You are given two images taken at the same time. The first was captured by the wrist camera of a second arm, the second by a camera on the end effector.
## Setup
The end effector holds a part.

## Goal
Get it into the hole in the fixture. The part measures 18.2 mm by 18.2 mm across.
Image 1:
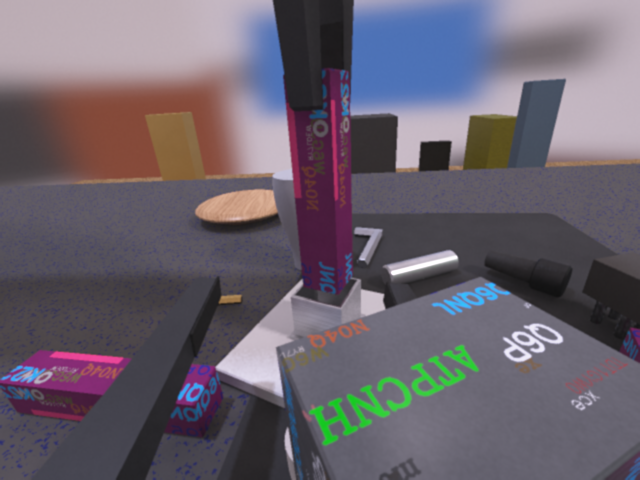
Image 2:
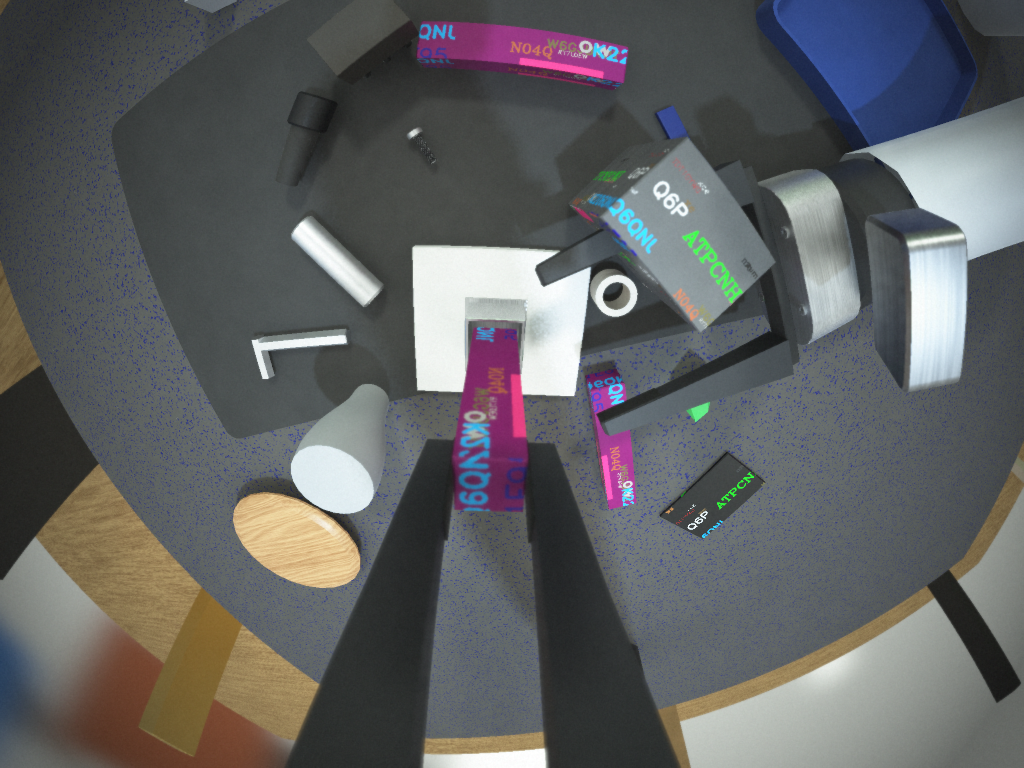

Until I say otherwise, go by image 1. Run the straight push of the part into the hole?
Yes. It's lined up and straight, so slide it straight in.

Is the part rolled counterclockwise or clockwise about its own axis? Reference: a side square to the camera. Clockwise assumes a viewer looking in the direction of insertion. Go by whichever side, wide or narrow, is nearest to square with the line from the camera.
Clockwise
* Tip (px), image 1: (328, 281)
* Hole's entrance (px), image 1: (326, 287)
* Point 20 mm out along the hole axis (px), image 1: (324, 251)
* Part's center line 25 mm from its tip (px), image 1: (326, 234)
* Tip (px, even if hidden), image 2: (494, 347)
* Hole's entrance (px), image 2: (494, 346)
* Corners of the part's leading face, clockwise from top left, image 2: (475, 328), (514, 329), (512, 365), (474, 364)
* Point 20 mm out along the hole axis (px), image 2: (493, 366)
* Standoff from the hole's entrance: 3.5 mm
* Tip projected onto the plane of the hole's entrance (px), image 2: (494, 344)
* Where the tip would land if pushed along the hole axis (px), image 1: (329, 287)

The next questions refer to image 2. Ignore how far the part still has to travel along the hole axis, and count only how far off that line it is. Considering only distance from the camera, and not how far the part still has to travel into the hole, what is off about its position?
It is too close to the camera

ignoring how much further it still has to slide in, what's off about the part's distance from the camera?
it's too close
